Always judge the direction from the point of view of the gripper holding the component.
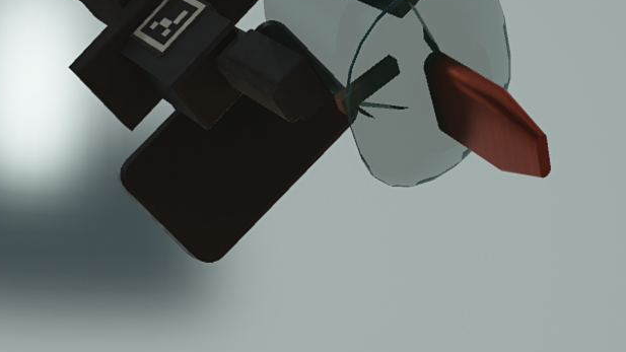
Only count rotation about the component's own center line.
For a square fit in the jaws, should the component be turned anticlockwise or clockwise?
clockwise

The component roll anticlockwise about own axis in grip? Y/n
yes
